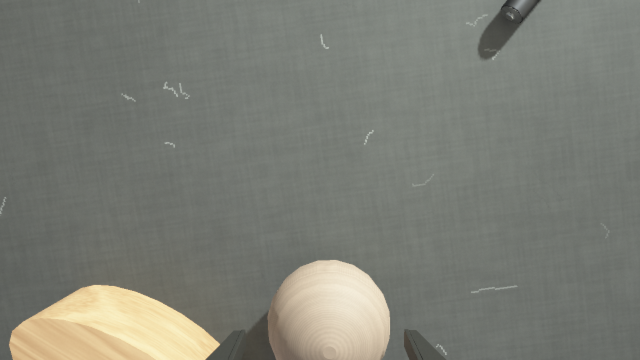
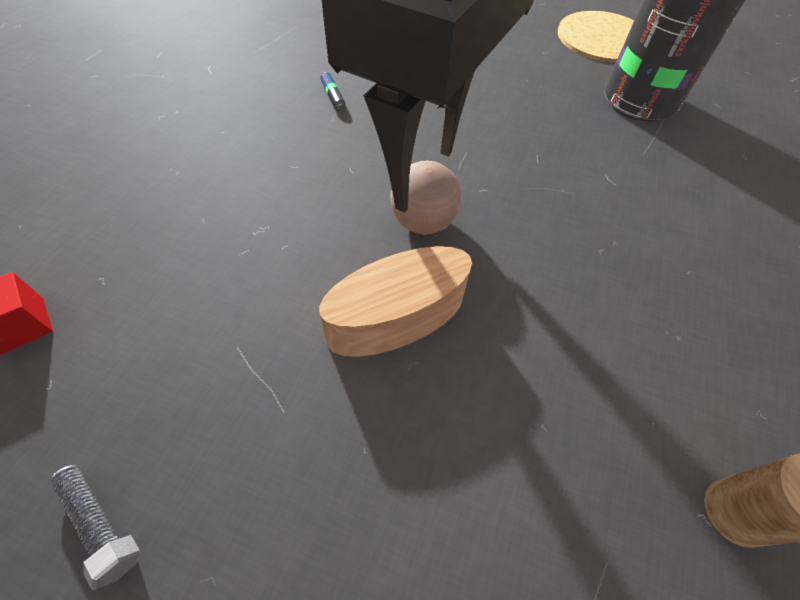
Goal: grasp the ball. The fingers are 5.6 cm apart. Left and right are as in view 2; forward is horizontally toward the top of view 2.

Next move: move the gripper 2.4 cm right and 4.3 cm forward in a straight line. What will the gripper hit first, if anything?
The ball
